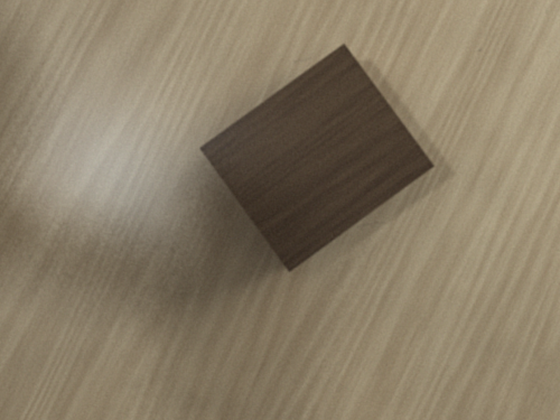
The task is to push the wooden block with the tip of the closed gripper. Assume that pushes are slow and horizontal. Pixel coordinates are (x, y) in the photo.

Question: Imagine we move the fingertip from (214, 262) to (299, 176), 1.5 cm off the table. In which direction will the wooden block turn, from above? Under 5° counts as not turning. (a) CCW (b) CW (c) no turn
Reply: c
